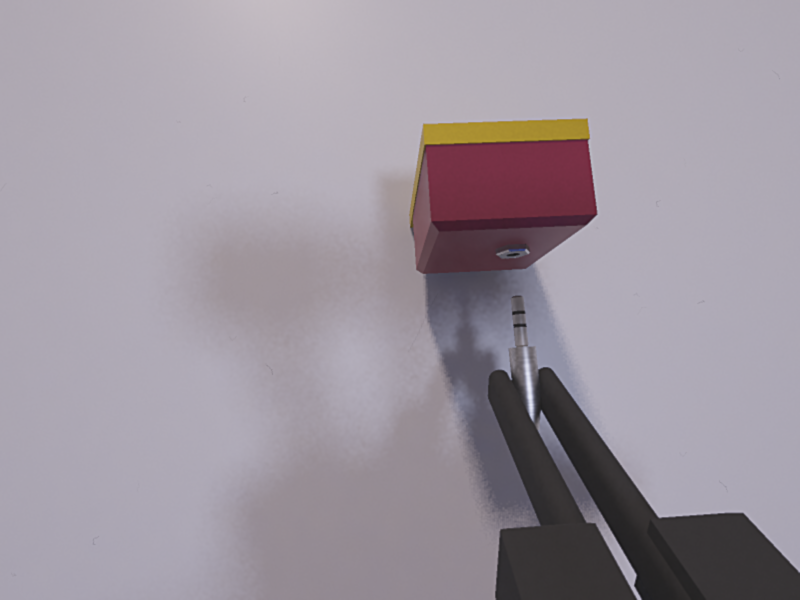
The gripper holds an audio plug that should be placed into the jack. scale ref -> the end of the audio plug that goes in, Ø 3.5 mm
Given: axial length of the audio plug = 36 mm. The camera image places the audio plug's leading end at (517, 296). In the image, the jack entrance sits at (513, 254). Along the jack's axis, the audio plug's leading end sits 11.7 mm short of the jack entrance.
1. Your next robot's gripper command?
It's lined up and straight, so slide it straight in.
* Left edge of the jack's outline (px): (506, 255)
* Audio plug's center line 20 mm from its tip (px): (524, 369)
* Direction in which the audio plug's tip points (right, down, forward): [-0.06, -0.99, 0.15]
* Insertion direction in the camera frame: [-0.06, -0.99, 0.15]
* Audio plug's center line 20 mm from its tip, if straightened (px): (524, 369)
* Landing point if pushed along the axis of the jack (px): (513, 254)
